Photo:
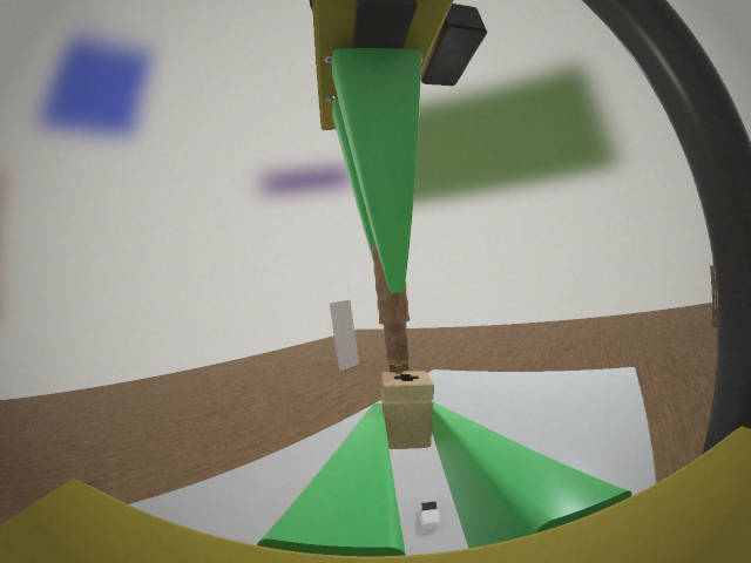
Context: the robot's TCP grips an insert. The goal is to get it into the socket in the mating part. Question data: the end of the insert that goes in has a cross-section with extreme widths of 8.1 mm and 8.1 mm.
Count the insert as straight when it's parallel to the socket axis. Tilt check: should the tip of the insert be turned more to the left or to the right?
left
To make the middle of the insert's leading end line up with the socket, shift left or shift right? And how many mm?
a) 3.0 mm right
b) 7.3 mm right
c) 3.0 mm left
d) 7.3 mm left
a
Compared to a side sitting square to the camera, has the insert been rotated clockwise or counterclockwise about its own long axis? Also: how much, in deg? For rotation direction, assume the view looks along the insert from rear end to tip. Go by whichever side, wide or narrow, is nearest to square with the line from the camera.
Hard to tell from this view: probably between 24.0° clockwise and 5.0° counterclockwise. A closer look or another angle would help.
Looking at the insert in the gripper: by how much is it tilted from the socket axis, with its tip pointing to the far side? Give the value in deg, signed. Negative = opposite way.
+2.0
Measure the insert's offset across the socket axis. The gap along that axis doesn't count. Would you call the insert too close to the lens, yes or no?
No
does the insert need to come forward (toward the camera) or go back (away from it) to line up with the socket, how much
forward, 7.8 mm
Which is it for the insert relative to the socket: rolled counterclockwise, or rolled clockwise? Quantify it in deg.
Hard to tell from this view: somewhere between 20.0° clockwise and 9.0° counterclockwise. A closer look or another angle would help.
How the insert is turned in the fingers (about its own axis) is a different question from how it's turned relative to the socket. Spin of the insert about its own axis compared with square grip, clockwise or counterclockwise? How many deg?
Can't tell exactly from this view: probably between 14.0° clockwise and 15.0° counterclockwise. I'd look again from closer, or from another side.
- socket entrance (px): (406, 377)
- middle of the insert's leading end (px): (399, 370)
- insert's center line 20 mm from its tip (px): (394, 325)
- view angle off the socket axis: 72.9°
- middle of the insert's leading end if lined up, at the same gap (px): (406, 376)
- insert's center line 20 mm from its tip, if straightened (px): (400, 324)
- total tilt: 6.4°
